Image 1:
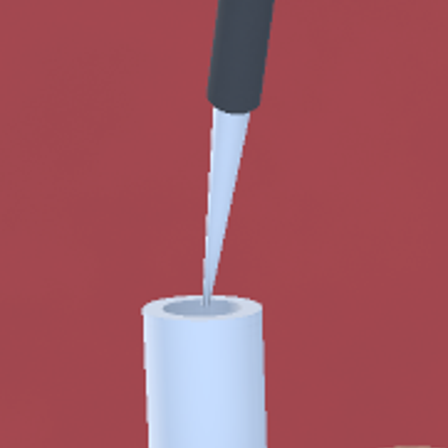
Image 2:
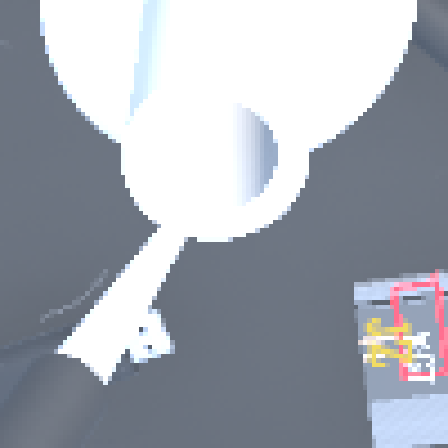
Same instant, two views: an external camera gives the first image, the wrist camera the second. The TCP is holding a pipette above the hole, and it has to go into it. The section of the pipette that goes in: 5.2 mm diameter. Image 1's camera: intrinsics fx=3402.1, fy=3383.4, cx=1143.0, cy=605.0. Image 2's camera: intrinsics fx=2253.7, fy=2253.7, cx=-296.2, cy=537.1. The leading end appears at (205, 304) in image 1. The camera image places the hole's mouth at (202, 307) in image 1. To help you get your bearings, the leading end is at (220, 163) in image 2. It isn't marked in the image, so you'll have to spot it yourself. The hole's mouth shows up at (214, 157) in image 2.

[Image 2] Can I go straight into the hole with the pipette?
No. Swing the pipette's tail end 19 degrees right and 10 degrees to the near side, pivoting on its leading end. Then slide it straight in.

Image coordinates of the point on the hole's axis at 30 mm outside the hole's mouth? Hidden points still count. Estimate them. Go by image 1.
(194, 108)

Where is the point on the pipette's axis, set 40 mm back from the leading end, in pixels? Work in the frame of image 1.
(236, 71)

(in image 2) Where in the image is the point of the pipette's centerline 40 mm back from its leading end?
(45, 421)

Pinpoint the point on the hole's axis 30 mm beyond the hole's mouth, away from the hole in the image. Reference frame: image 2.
(205, 307)

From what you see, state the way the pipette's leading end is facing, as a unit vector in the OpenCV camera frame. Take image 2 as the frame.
[0.50, -0.64, 0.59]

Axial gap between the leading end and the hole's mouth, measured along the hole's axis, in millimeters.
0 mm

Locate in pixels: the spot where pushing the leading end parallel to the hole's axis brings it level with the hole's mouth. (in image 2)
(220, 161)

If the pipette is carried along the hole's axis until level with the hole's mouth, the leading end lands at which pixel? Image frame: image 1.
(205, 307)

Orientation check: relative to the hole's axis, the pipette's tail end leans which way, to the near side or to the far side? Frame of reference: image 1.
Near side

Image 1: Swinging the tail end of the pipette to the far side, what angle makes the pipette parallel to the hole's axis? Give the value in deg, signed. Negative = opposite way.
20

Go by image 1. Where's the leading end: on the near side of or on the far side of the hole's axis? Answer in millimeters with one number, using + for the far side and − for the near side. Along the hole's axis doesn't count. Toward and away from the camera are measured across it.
1

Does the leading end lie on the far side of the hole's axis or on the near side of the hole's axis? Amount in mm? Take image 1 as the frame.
Far side, 1 mm
